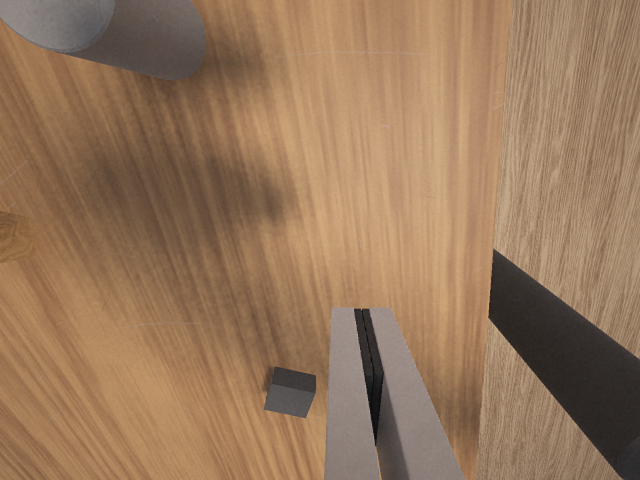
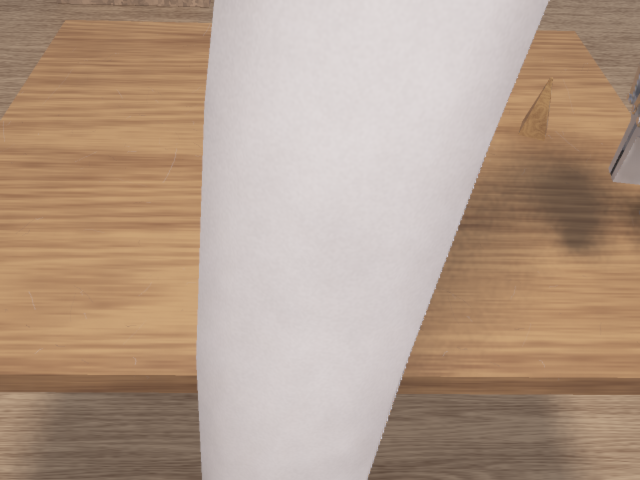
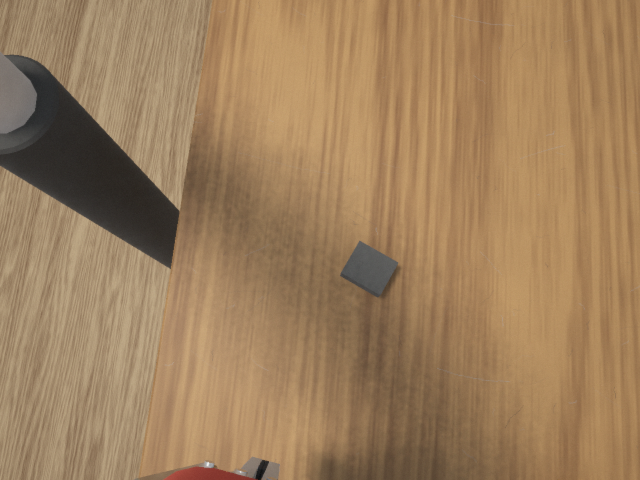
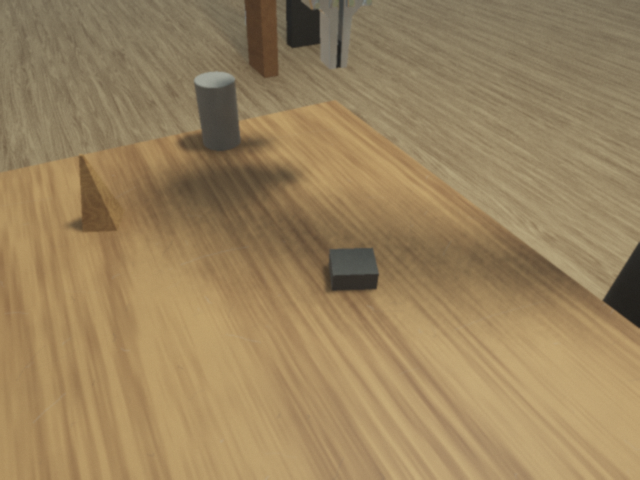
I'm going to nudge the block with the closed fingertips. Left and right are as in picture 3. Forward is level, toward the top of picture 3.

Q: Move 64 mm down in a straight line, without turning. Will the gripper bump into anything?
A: No.
